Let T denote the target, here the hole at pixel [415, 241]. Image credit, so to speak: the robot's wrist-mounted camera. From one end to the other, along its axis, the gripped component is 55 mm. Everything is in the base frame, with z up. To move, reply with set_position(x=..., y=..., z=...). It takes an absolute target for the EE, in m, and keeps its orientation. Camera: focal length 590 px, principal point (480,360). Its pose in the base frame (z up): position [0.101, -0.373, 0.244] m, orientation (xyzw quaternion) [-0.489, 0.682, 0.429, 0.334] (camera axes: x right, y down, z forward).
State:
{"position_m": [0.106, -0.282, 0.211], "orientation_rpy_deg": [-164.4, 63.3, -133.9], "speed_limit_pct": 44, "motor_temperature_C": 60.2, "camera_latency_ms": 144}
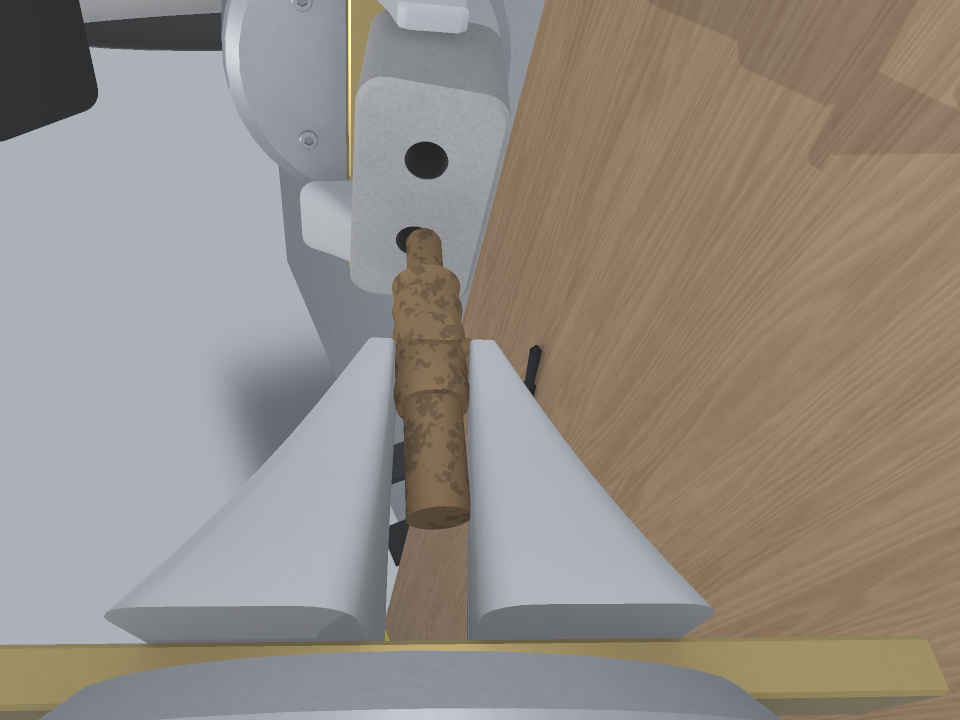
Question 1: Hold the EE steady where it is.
set_position(x=0.106, y=-0.282, z=0.211)
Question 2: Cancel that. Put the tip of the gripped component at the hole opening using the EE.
set_position(x=0.109, y=-0.272, z=0.209)
